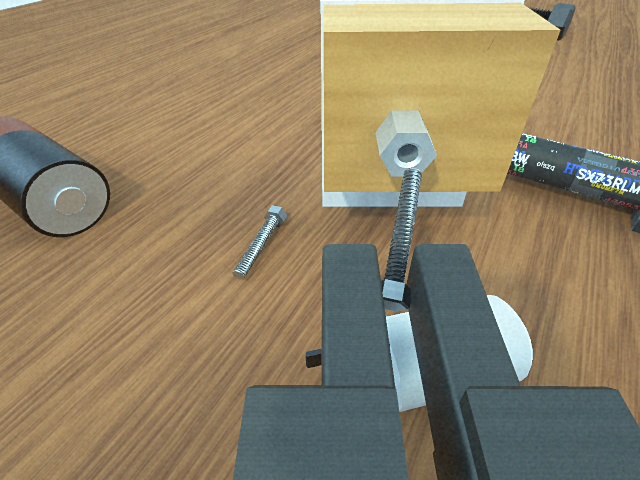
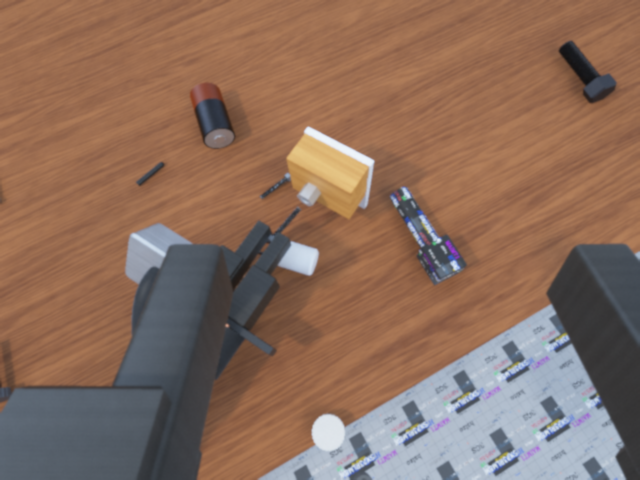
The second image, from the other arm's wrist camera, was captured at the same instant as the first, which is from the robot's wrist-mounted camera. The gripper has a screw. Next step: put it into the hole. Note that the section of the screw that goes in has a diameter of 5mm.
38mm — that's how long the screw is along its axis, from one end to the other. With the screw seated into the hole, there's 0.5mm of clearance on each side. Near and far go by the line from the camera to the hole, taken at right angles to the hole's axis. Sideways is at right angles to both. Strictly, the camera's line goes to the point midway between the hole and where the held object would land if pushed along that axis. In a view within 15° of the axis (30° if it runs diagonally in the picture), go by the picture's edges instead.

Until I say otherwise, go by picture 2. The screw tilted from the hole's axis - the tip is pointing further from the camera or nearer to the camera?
Nearer
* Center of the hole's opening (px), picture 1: (408,155)
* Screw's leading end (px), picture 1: (413,172)
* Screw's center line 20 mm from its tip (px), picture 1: (401,238)
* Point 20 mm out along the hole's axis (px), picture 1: (420,198)
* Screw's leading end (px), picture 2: (299,208)
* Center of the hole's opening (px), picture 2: (304,200)
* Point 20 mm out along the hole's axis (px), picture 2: (291,218)
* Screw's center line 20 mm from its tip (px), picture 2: (284,225)
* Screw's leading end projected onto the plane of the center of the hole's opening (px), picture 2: (304,200)
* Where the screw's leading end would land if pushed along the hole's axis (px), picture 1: (408,156)
